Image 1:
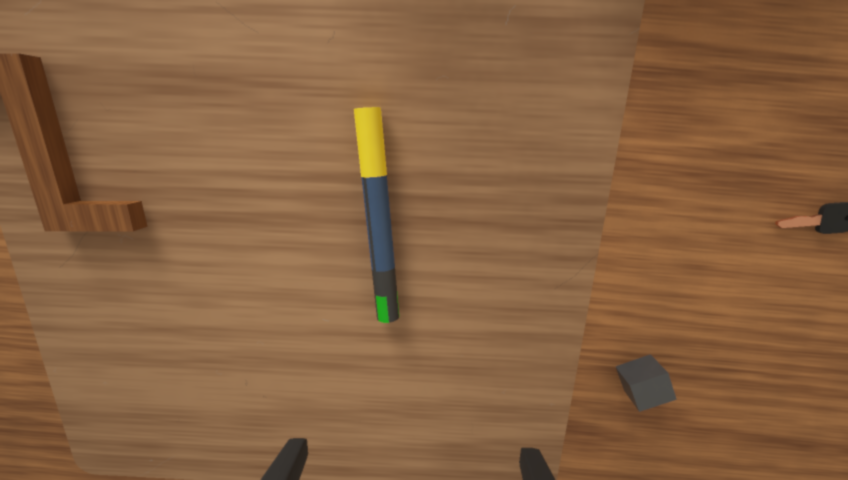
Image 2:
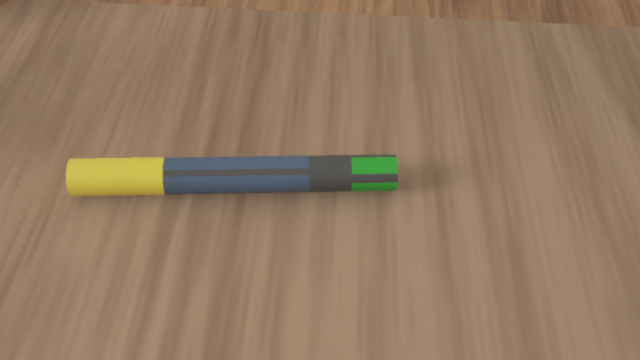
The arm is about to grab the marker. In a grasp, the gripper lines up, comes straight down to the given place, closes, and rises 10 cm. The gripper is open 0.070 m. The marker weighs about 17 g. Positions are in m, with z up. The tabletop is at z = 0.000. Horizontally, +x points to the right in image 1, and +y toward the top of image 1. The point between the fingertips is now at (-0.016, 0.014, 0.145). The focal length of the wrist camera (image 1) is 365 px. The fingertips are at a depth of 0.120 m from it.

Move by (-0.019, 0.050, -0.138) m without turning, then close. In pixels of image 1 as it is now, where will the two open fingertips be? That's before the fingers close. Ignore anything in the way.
(342, 210) and (449, 213)

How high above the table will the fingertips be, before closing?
0.007 m

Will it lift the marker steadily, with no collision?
Yes.

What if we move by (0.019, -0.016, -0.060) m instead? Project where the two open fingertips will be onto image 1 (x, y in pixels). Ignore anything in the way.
(388, 372) and (529, 377)

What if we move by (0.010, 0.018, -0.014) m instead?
(345, 374) and (544, 381)

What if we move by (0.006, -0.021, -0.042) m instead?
(355, 405) and (508, 411)

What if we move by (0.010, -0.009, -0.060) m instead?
(370, 360) and (512, 365)
